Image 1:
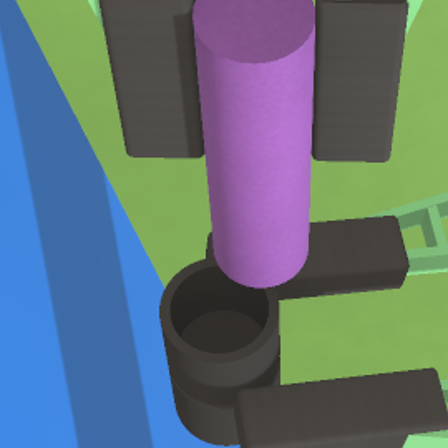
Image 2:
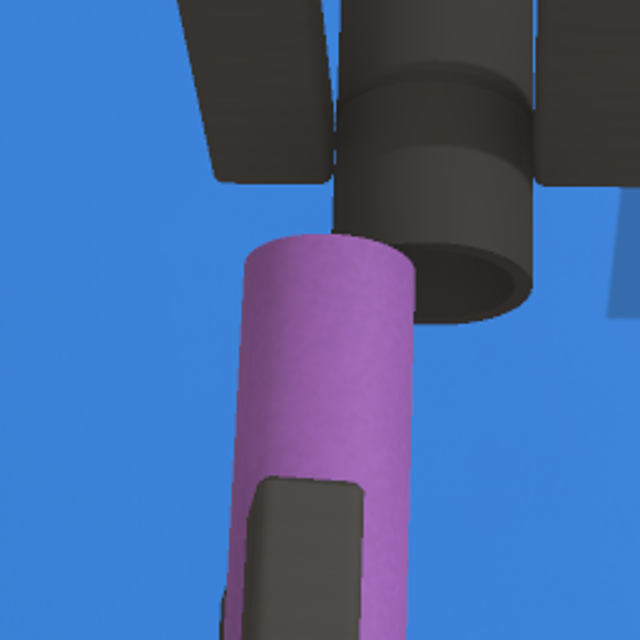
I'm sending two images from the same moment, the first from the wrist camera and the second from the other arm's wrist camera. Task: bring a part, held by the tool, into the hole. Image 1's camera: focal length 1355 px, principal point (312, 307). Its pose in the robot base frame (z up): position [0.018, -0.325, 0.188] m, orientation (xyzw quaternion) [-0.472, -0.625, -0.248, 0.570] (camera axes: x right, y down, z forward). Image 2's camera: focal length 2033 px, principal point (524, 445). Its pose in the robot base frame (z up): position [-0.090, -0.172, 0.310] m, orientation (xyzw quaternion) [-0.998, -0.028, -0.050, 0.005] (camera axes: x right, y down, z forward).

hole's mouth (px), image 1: (219, 309)
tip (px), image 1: (261, 246)
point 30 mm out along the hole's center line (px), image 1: (209, 202)
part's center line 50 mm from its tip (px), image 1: (254, 35)
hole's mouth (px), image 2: (431, 285)
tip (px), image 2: (329, 270)
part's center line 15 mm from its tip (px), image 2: (323, 435)
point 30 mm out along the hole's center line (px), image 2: (425, 610)
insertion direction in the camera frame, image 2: [0.00, -0.94, 0.34]
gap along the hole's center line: 2 mm
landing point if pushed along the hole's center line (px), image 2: (330, 247)
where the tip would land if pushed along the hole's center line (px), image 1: (261, 253)
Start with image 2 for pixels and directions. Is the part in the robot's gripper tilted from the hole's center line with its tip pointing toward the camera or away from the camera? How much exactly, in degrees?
0°
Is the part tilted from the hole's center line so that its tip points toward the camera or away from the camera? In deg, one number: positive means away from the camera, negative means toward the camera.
0
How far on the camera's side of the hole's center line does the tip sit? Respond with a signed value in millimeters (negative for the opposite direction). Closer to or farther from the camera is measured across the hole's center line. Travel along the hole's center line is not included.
7
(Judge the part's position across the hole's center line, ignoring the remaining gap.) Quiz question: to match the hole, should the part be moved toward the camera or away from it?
Away from it
